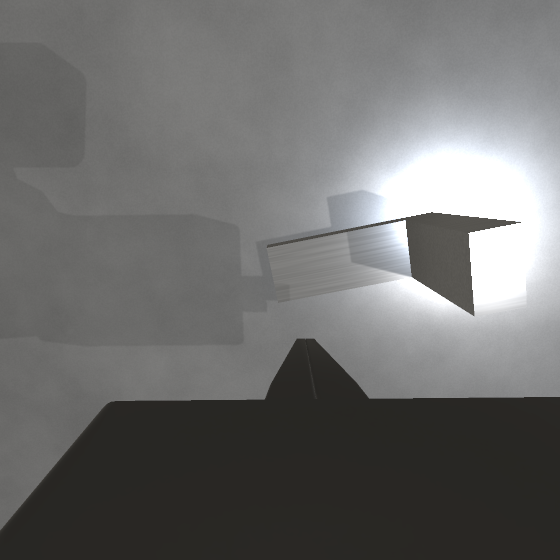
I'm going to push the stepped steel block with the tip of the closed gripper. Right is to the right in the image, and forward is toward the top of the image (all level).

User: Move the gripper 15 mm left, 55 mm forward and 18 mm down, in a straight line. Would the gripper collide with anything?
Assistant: No.
